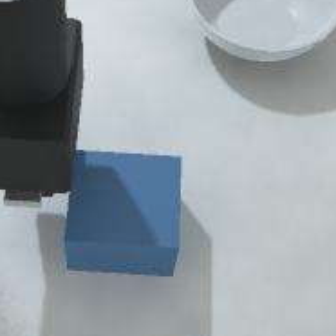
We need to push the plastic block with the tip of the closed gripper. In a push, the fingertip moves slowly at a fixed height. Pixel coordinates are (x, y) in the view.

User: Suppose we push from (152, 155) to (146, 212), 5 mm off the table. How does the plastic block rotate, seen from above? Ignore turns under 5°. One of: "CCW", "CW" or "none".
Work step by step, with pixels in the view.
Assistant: In the view, it goes mostly down.
The center of mass is at (123, 213). Projected to the push's height, it's at (123, 225).
The push's line passes right of the center of mass.
Pushing down, right of the center of mass, turns it clockwise.
Answer: CW
